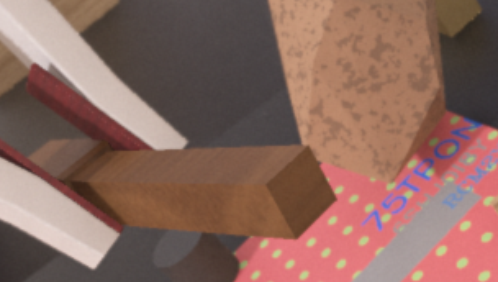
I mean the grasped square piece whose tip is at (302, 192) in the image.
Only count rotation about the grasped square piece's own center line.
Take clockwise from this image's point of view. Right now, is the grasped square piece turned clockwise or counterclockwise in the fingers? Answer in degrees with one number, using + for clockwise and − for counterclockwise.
14
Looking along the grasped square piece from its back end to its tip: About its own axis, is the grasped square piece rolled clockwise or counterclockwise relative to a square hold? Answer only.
Counterclockwise
